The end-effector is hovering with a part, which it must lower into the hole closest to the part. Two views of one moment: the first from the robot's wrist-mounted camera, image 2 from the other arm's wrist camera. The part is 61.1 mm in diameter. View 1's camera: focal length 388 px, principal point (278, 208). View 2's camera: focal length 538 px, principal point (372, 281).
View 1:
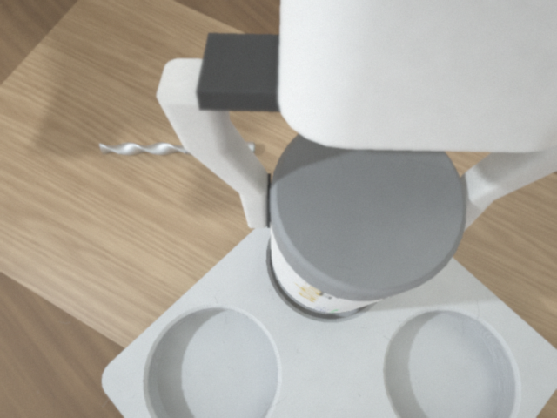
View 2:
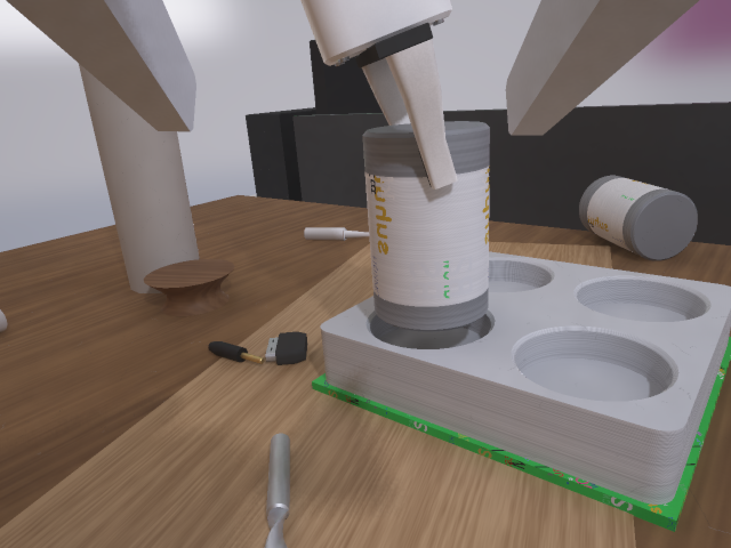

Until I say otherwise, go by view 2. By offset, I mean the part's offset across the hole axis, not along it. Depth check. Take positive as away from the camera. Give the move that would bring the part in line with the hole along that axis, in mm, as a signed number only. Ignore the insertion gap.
+1.3
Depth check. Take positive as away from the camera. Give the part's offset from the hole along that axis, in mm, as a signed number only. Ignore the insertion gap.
-1.3
